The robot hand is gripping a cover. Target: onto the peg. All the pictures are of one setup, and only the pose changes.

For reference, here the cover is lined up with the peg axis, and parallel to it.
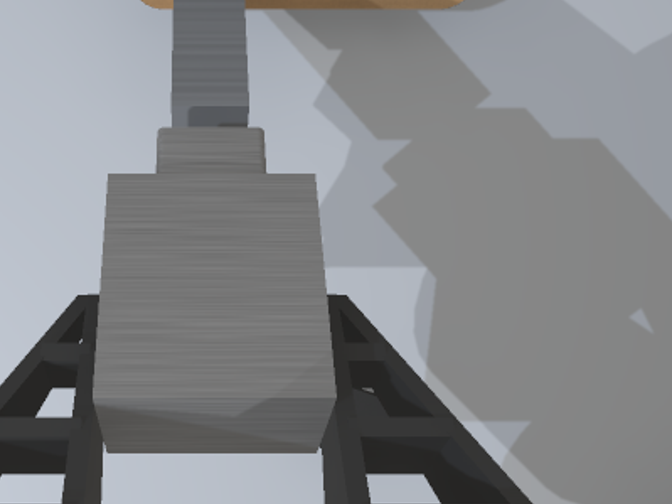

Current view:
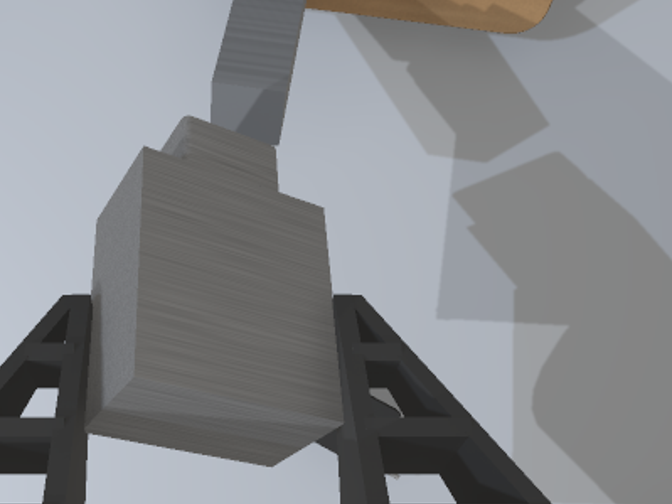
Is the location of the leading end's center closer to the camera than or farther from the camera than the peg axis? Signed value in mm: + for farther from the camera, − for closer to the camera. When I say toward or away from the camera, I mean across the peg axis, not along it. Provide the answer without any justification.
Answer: -2
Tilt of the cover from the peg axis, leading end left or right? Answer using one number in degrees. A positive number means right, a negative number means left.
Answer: -11.0
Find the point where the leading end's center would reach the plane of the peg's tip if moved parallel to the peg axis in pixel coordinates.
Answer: (223, 101)

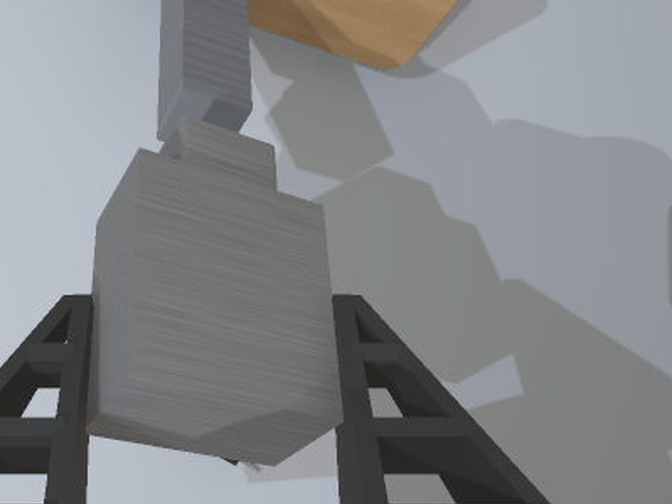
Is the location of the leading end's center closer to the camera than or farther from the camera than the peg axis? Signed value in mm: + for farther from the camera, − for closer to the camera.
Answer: -2
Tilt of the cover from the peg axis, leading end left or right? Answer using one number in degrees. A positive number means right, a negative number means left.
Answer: 0.0
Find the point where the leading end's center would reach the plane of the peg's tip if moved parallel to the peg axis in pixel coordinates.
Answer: (207, 118)

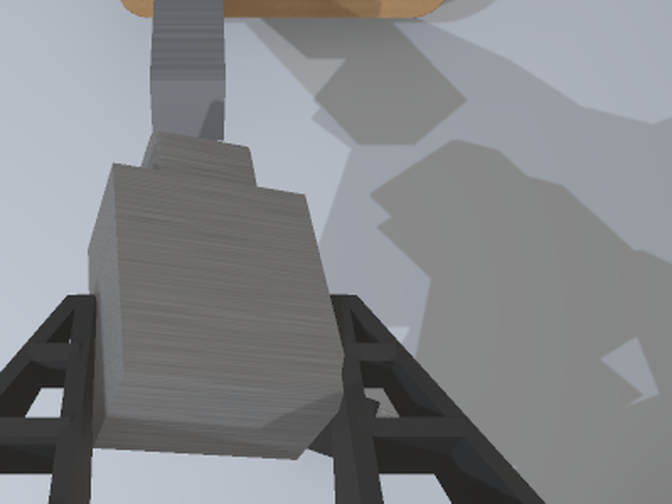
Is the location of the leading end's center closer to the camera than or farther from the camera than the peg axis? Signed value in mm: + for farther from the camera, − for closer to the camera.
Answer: 4
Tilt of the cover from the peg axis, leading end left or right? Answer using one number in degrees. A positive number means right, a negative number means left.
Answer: -5.4
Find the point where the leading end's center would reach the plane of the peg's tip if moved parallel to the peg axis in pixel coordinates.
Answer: (188, 128)

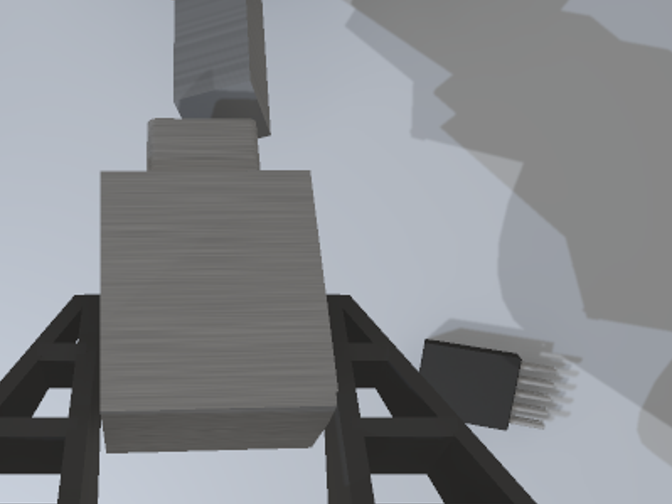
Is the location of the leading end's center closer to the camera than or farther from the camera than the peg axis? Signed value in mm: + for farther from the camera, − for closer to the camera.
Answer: 2
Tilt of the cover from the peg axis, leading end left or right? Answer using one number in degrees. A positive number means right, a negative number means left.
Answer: -2.3
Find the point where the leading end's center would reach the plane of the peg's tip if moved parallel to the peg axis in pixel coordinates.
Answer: (198, 127)

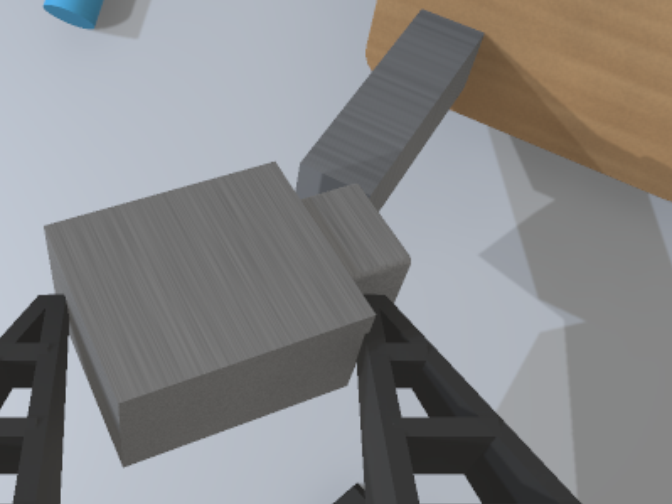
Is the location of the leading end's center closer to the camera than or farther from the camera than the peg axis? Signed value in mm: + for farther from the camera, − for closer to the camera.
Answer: -6
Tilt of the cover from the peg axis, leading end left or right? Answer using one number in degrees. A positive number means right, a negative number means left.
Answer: 33.8
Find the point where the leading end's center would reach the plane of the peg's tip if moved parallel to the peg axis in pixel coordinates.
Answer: (391, 223)

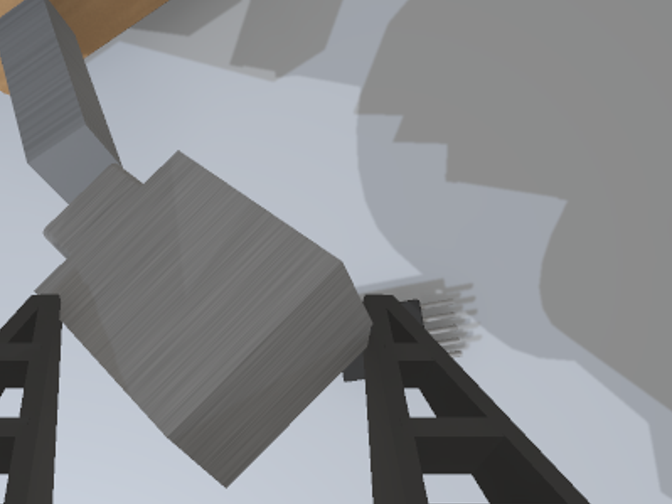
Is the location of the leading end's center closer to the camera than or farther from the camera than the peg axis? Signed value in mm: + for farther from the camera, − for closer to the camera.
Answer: 0
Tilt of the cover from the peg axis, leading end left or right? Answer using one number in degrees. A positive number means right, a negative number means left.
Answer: -19.9
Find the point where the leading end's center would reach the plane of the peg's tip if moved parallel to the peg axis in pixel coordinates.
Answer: (83, 163)

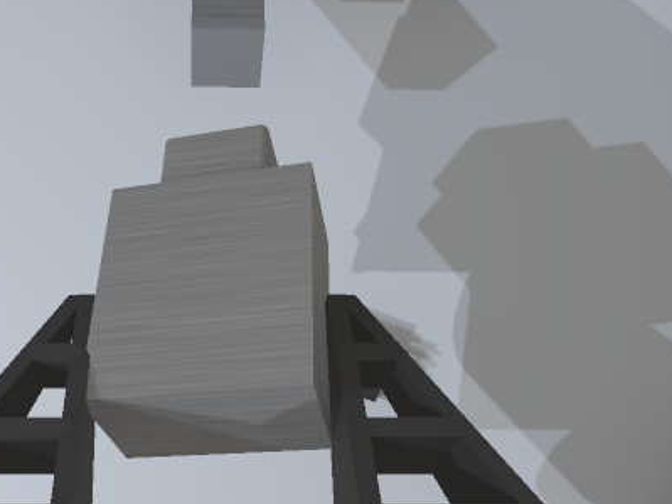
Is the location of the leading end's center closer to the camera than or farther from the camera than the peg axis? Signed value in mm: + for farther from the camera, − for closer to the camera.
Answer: 3
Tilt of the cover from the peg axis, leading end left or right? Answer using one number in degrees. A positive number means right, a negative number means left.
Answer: 2.5
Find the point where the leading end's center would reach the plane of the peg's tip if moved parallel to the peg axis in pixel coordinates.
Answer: (227, 69)
